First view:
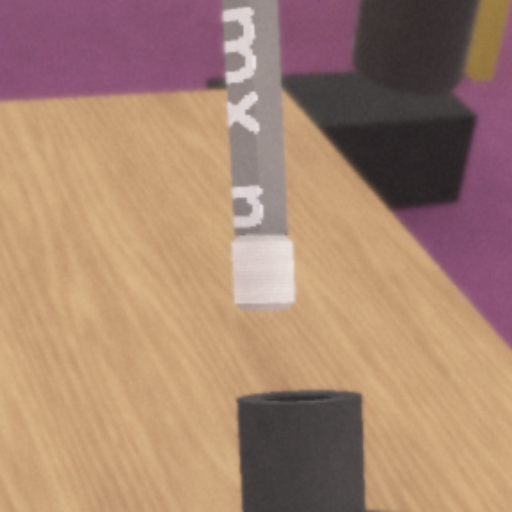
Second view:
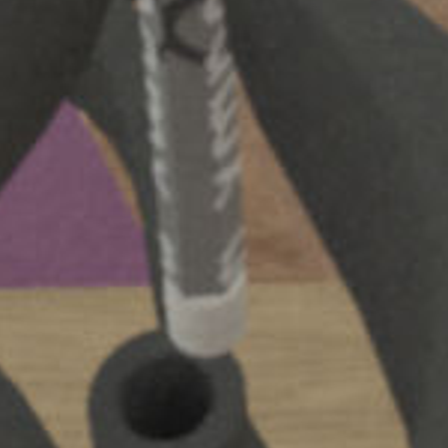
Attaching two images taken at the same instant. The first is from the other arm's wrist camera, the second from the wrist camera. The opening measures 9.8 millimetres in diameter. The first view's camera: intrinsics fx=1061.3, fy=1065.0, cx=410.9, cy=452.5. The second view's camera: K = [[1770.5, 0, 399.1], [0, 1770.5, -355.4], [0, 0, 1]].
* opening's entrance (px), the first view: (299, 396)
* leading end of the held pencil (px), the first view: (265, 310)
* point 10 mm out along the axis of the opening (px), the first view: (296, 321)
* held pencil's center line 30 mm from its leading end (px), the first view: (253, 76)
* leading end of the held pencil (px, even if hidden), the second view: (208, 327)
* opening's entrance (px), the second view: (166, 396)
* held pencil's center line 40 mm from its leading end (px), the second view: (189, 51)
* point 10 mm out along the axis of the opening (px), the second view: (161, 338)
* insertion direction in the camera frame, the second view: [-0.02, 0.83, 0.56]
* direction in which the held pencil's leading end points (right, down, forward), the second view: [-0.02, 0.83, 0.56]
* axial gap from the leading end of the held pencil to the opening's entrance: 1.1 cm
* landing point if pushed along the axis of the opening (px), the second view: (213, 393)
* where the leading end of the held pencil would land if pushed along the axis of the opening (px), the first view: (269, 395)
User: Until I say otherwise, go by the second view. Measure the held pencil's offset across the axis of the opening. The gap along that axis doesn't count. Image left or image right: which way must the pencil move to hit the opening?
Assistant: Image left
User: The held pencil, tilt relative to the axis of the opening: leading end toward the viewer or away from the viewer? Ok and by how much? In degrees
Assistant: toward, 0.2°
